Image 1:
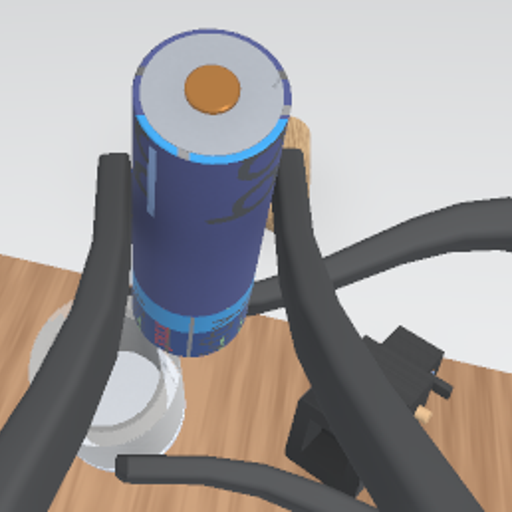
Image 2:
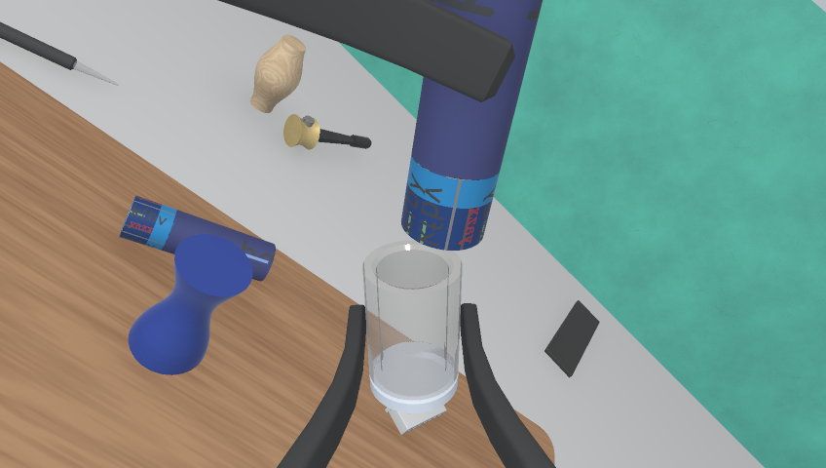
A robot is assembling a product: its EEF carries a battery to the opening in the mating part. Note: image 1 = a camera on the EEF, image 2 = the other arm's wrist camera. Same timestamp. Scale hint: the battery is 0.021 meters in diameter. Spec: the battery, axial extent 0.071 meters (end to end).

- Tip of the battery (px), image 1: x=189, y=301
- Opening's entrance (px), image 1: x=104, y=366
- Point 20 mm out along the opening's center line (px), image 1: x=94, y=345
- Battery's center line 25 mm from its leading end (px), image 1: x=196, y=241
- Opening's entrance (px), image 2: x=412, y=264
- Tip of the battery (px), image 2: x=442, y=227
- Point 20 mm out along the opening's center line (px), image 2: x=411, y=204
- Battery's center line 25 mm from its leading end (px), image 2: x=460, y=135
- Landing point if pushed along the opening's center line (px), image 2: x=441, y=298
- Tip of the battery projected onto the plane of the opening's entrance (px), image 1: x=191, y=327

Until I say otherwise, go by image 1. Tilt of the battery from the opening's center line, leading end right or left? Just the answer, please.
Left

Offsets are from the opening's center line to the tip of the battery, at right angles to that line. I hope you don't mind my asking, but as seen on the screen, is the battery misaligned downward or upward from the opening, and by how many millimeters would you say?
Upward, 7.5 mm

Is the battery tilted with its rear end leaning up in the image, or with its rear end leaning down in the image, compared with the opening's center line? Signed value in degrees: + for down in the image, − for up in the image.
-9

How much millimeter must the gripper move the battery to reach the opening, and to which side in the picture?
17.0 mm to the left

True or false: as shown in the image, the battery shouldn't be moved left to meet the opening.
False
